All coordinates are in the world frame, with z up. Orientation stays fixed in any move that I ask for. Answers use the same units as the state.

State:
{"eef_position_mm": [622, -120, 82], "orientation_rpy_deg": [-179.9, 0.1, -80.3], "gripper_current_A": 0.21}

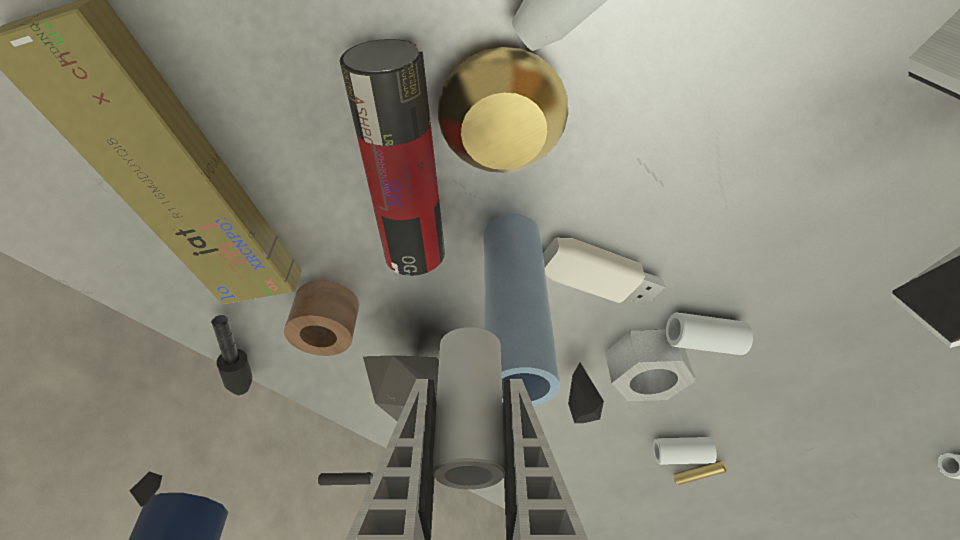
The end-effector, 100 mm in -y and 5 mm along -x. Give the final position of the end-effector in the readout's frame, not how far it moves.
[617, -220, 82]
